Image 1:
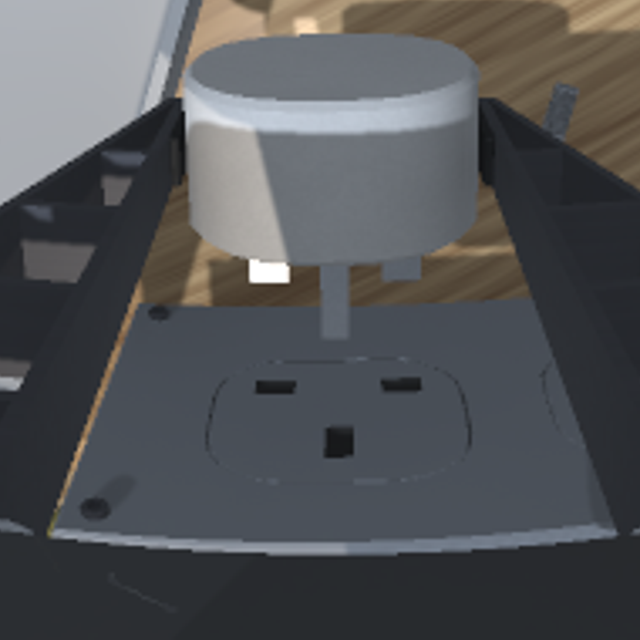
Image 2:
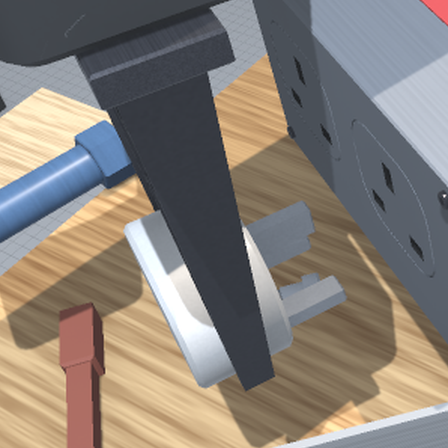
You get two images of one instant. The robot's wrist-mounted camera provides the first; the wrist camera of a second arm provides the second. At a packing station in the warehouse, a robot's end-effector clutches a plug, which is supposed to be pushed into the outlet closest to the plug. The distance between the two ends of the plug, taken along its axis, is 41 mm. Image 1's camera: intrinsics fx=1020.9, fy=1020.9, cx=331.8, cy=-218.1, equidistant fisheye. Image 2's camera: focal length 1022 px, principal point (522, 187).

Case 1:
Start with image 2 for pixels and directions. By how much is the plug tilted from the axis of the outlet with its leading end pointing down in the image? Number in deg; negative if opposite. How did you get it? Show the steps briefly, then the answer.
Leading end at (315, 235)
30 mm back along its center line: (205, 288)
If it were straight, that would be at (204, 288)
The difference has a component of 0.1 px down in the image
At about 4.07 px/mm, that's 0.1 / 4.07 = 0.0 mm
Its back end leans asin(0.0 / 30) = 0° that way
So: 0
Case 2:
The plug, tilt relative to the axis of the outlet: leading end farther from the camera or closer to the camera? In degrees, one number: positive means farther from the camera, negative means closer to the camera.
0
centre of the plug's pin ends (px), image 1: (335, 305)
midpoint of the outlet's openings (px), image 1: (338, 416)
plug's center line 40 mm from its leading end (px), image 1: (330, 71)
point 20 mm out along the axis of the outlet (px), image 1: (337, 318)
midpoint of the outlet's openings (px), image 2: (392, 198)
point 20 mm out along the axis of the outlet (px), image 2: (323, 231)
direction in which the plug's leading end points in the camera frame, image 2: [0.84, -0.41, 0.36]
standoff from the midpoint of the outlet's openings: 22.3 mm
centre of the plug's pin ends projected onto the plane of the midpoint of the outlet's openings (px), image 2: (392, 199)
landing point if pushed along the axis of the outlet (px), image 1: (337, 415)
